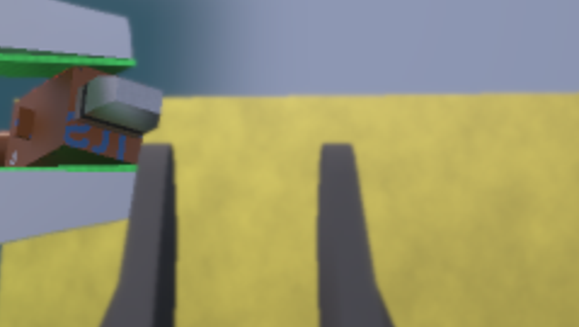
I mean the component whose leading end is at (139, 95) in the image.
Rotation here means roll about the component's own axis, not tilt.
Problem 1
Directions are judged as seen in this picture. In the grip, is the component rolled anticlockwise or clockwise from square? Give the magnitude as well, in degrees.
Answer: 15° clockwise
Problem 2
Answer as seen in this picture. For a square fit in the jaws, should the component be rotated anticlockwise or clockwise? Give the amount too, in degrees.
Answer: 15° anticlockwise
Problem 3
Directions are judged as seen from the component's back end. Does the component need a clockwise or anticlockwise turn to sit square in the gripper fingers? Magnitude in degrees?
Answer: 15° clockwise
